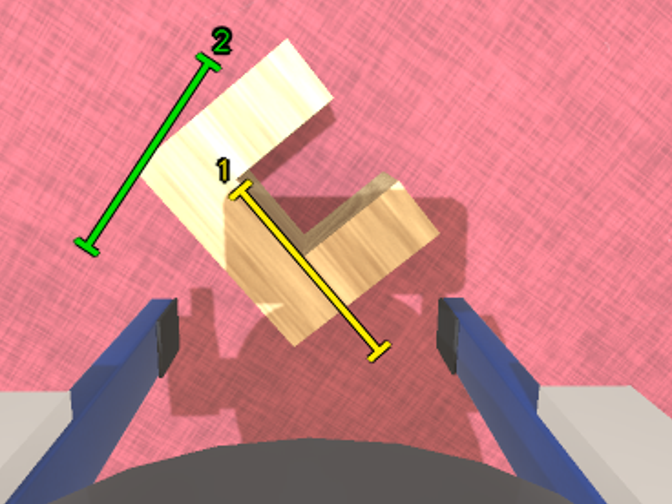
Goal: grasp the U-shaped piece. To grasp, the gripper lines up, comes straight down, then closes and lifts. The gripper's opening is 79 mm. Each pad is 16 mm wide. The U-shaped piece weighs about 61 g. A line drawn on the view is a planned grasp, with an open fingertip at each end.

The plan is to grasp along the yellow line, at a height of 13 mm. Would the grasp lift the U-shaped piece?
No.
